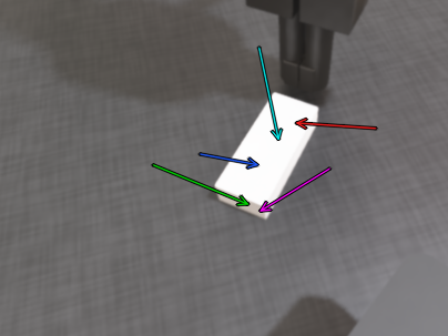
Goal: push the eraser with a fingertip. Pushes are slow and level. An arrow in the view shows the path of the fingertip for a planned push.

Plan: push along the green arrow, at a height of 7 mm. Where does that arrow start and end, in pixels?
From (153, 165) to (247, 203)

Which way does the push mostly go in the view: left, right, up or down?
right

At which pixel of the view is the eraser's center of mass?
(270, 152)

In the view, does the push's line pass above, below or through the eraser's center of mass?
Below it

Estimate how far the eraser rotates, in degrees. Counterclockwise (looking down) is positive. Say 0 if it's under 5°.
36
